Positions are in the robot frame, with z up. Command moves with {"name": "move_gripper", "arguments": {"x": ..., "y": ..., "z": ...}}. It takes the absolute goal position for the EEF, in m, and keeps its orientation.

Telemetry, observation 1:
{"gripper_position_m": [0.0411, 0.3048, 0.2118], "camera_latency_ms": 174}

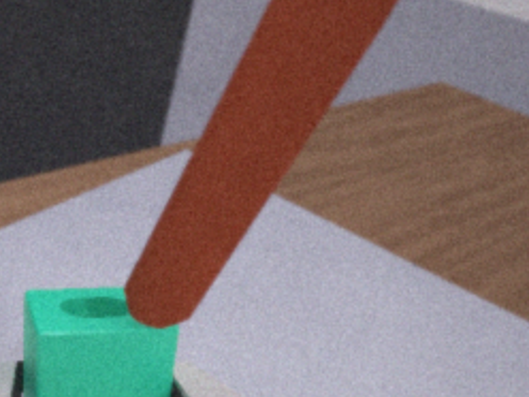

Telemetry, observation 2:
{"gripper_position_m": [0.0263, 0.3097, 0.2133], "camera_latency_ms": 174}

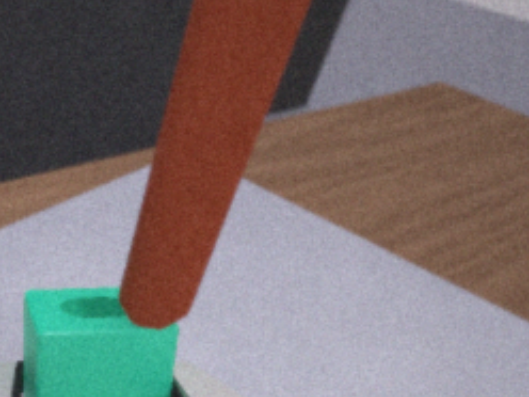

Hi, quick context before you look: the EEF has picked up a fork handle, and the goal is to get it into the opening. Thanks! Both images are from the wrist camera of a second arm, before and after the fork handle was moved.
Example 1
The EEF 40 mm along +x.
{"name": "move_gripper", "arguments": {"x": 0.0663, "y": 0.3097, "z": 0.2133}}
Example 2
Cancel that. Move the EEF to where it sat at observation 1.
{"name": "move_gripper", "arguments": {"x": 0.0411, "y": 0.3048, "z": 0.2118}}
